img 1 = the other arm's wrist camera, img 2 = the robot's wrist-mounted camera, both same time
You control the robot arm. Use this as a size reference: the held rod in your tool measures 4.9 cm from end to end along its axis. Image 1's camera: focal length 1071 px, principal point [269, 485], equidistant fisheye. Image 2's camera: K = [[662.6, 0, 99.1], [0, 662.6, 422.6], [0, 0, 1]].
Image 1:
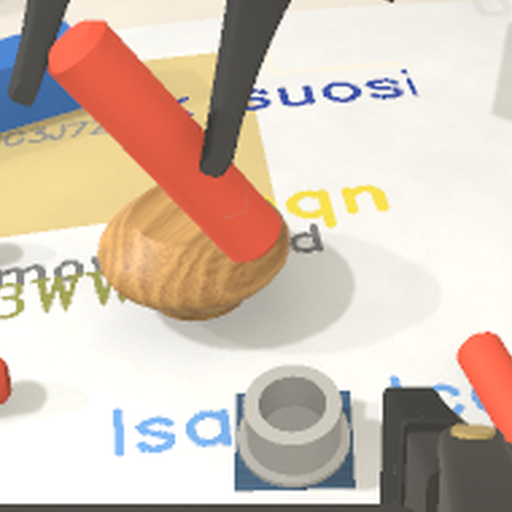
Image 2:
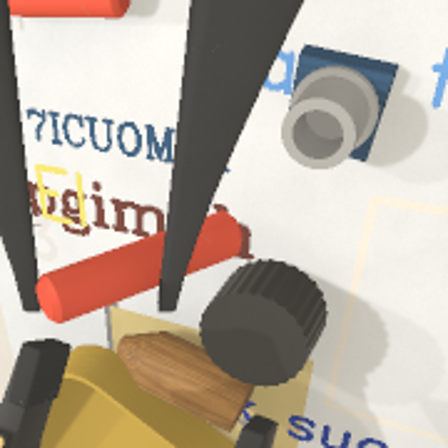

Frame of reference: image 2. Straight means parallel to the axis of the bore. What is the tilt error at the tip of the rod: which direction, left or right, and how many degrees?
Right, 31°

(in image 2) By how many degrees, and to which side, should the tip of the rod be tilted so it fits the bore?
31° to the left

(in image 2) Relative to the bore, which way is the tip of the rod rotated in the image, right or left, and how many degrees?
Right, 31 degrees

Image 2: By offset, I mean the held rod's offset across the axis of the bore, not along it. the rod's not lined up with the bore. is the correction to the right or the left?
to the right

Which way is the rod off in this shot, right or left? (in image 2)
It's off to the left.

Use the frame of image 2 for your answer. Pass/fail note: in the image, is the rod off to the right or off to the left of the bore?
Off to the left
